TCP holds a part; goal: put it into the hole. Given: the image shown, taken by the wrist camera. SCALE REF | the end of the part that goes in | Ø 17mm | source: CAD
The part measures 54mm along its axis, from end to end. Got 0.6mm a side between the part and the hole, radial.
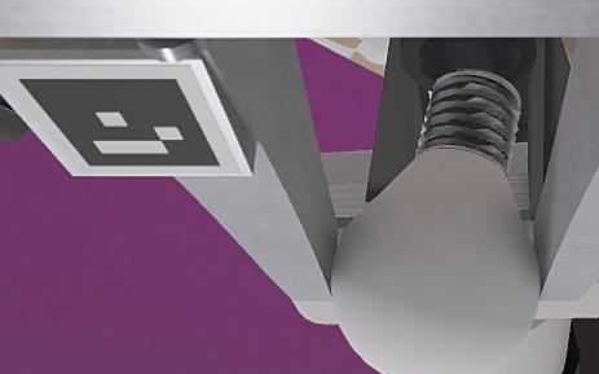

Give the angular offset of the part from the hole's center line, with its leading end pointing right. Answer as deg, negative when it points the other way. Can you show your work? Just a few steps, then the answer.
Leading end at x=477, y=96
50 mm back along its center line: x=419, y=356
If it were straight, that would be at x=481, y=364
The difference has a component of 62.1 px left
At about 6.35 px/mm, that's 62.1 / 6.35 = 9.8 mm
Its back end leans asin(9.8 / 50) = 11° that way, so its leading end points right
Final answer: +11
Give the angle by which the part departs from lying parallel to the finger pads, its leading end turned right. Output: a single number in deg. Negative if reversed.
+12
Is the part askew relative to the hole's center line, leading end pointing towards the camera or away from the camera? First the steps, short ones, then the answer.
If it were straight, the part would be seen about 55° from end-on
It's seen about 54° from end-on
Its back end leans 55 - 54 = 1° towards the camera, so its leading end points away from the camera
Final answer: Away
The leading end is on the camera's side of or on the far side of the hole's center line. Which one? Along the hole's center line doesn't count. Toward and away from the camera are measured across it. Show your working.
Leading end at x=477, y=96, hole at x=468, y=59
Gap along the axis ≈ 4.8 mm
Pushed straight in, it lands at x=476, y=74
Its miss has a component of 14.8 px away from the camera
Scale that way ≈ 3.47 px/mm
Offset = 14.8 / 3.47 = 4.3 mm
Final answer: Far side
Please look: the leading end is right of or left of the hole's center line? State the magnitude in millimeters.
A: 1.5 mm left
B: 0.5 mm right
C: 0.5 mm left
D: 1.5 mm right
D
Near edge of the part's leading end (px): x=477, y=68
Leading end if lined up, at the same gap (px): x=468, y=82
